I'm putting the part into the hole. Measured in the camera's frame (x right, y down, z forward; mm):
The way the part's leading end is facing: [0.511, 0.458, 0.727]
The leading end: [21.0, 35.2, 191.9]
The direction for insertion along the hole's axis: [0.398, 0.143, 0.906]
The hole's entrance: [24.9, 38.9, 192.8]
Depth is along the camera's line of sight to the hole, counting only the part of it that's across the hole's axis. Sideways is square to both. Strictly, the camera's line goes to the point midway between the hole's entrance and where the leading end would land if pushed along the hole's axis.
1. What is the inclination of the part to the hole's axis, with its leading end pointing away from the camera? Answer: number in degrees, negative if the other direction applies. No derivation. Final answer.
-7

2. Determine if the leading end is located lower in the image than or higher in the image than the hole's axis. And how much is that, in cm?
0.38 cm higher

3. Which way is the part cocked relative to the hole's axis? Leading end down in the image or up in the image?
Down

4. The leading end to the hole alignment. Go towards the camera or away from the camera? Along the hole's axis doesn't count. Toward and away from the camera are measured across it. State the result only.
Towards
